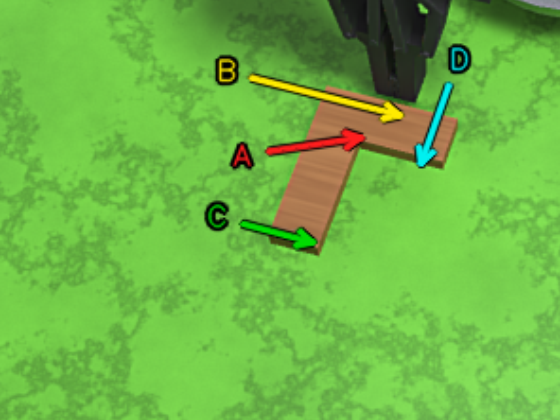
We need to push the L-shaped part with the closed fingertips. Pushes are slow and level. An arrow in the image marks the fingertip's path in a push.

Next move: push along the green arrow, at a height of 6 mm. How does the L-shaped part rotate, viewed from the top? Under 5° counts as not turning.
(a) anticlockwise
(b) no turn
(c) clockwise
a
